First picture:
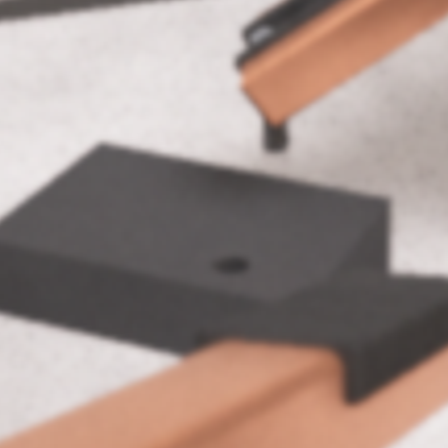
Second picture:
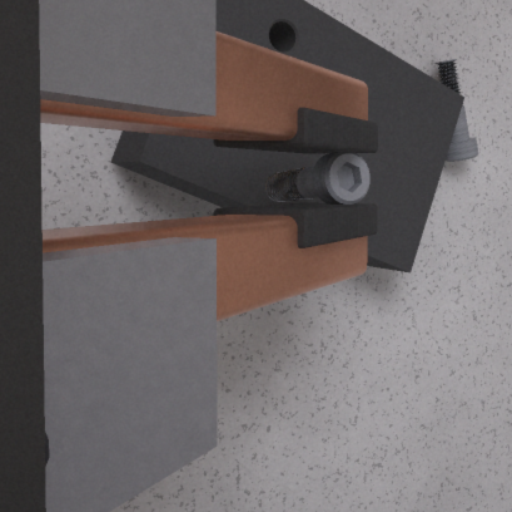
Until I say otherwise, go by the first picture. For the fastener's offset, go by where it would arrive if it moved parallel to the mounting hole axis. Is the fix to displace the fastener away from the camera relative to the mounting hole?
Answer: No

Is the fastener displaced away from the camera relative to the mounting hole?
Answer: Yes

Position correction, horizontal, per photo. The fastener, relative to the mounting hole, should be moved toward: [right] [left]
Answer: Left

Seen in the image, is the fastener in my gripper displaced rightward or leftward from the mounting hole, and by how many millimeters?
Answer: Rightward, 9 mm
